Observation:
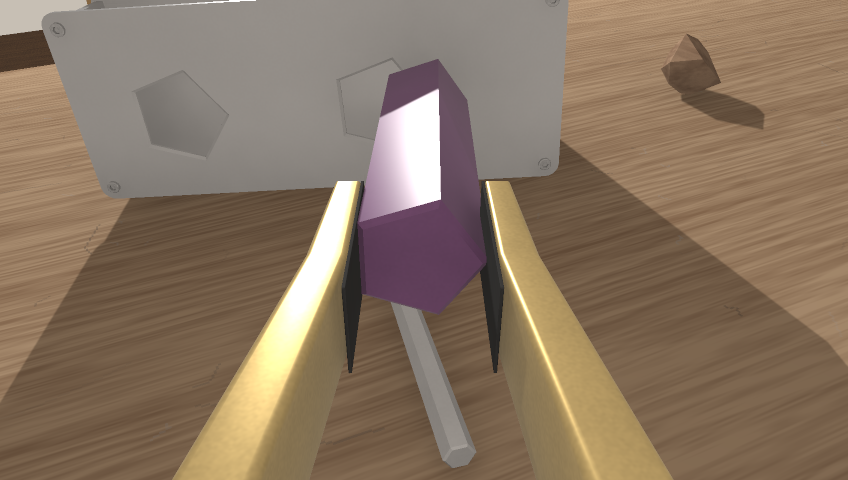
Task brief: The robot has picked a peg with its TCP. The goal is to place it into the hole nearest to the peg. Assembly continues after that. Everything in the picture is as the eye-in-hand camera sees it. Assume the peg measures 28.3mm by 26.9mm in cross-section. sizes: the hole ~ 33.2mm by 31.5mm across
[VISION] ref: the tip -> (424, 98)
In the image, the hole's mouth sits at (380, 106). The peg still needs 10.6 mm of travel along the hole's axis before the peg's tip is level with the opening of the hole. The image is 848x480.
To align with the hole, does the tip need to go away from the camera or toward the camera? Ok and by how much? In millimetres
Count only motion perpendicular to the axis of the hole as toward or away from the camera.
Away, 8 mm

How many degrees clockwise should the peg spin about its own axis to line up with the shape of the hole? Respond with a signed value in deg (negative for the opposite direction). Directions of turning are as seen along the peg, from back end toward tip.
-3

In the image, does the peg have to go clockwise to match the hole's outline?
No.

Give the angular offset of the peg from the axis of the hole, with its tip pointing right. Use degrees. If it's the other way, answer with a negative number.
1

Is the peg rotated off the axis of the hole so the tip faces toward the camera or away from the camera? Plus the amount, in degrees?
Away, 1 degree

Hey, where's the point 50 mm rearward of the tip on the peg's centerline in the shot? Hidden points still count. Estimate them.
(422, 155)

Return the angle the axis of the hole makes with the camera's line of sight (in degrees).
20 degrees

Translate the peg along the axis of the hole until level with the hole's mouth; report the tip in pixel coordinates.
(424, 88)

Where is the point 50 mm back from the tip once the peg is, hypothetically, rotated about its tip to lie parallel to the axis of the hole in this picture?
(424, 158)
